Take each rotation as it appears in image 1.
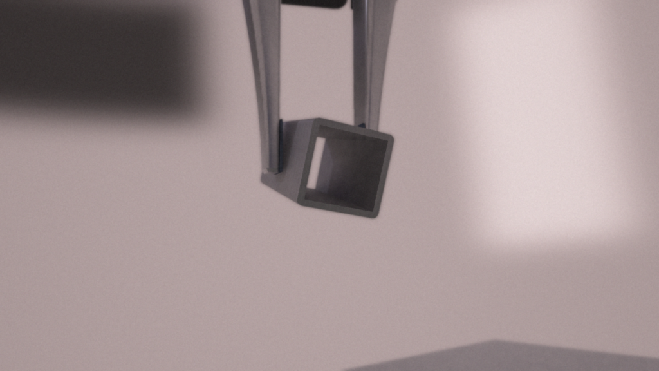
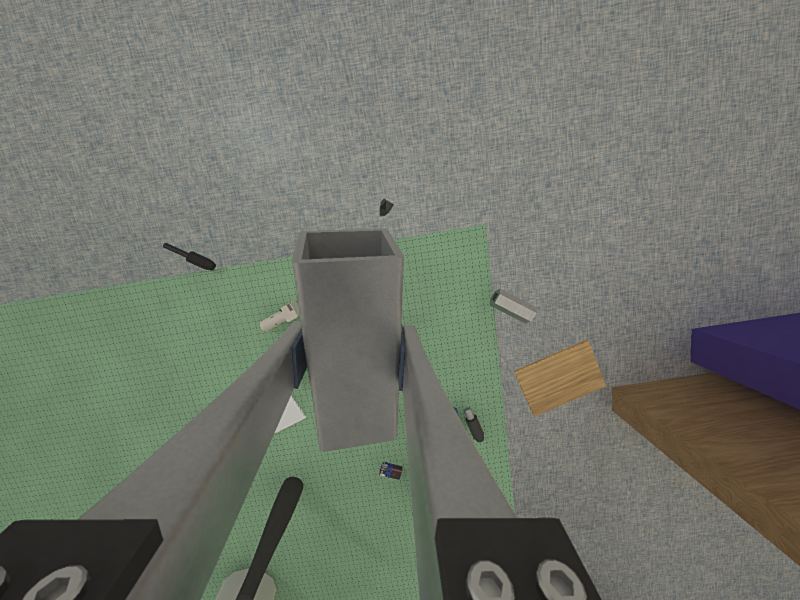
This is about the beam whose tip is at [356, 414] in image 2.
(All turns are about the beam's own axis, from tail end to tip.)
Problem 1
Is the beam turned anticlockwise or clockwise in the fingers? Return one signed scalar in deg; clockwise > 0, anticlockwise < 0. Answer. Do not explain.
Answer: 10

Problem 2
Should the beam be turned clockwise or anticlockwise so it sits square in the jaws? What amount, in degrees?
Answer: anticlockwise, 10°
